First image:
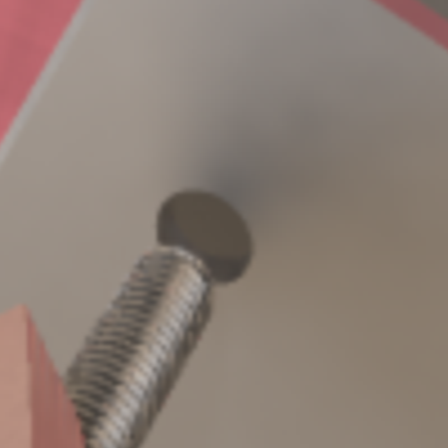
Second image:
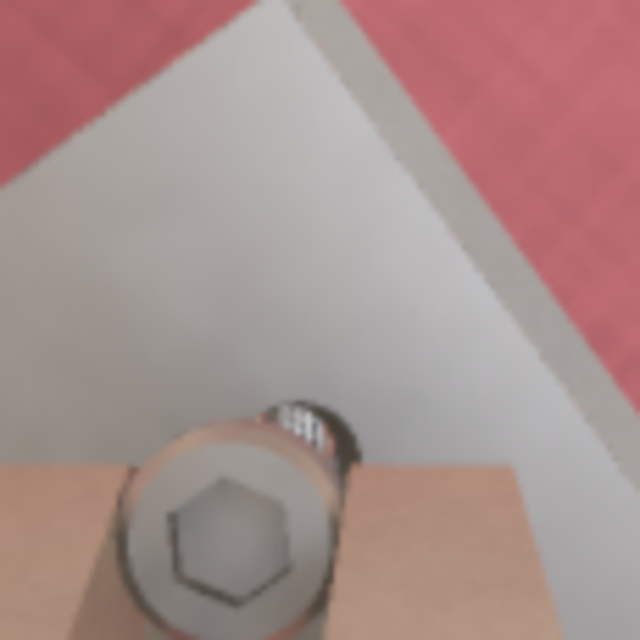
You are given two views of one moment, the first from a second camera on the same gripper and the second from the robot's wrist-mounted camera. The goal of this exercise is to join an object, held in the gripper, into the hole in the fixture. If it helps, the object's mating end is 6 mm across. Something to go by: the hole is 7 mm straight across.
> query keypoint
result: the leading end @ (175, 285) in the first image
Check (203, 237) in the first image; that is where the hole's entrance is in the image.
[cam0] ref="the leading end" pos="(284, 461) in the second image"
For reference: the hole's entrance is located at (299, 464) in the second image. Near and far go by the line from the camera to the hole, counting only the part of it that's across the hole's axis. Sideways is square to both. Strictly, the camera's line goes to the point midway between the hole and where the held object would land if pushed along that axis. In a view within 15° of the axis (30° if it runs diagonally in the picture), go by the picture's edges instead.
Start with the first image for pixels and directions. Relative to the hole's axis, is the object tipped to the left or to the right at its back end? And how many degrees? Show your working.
Leading end at (175, 285)
10 mm back along its center line: (121, 377)
If it were straight, that would be at (122, 379)
The difference has a component of 2.1 px to the left
At about 17.13 px/mm, that's 2.1 / 17.13 = 0.1 mm
Its back end leans asin(0.1 / 10) = 1° that way, so its leading end points to the right
Final answer: left, 1°
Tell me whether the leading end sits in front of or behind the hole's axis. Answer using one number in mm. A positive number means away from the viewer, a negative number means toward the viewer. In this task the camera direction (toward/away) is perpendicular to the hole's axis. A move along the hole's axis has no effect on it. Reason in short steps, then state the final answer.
Leading end at (175, 285), hole at (203, 237)
Gap along the axis ≈ 4.7 mm
Pushed straight in, it lands at (197, 245)
Its miss has a component of 9.9 px away from the viewer
Scale that way ≈ 12.15 px/mm
Offset = 9.9 / 12.15 = 0.8 mm
Final answer: 0.8
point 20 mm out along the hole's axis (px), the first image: (97, 427)
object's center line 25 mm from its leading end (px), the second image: (240, 526)
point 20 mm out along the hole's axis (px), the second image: (264, 511)
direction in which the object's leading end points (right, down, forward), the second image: [-0.03, -0.04, 1.00]
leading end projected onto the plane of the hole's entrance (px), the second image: (291, 451)
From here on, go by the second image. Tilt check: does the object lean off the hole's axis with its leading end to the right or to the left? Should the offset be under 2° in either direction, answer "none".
none
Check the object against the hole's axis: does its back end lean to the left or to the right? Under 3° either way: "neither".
neither
